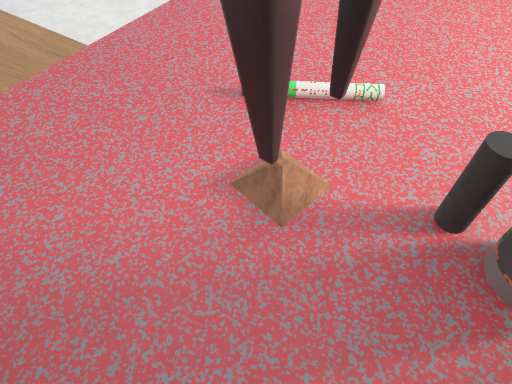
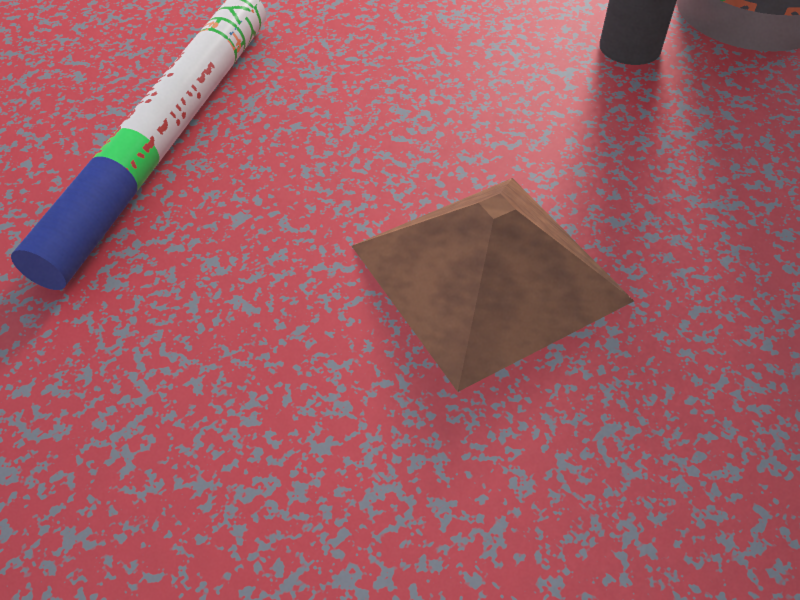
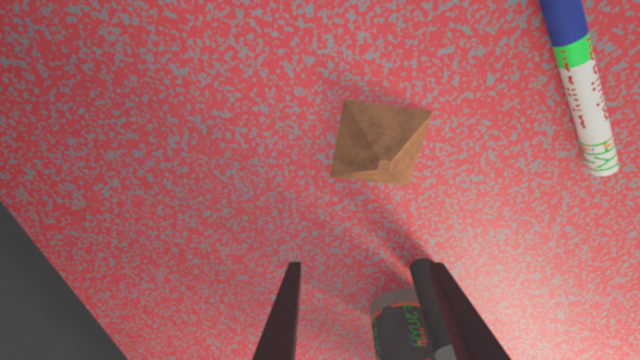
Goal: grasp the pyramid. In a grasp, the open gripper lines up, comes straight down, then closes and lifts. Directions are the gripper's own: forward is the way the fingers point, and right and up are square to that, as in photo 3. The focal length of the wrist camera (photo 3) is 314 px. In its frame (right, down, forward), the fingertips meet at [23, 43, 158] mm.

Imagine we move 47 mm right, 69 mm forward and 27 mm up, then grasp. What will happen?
A finger hits the pyramid on the way in.

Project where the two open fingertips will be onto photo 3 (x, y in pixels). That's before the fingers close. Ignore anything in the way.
[379, 154] and [480, 154]

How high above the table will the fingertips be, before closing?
18 mm

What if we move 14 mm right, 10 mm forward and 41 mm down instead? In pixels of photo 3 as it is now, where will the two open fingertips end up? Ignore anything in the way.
[329, 300] and [436, 301]

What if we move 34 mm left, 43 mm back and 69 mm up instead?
[154, 210] and [391, 210]

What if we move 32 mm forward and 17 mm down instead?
[305, 245] and [409, 245]

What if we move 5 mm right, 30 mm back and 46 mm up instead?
[304, 239] and [492, 240]
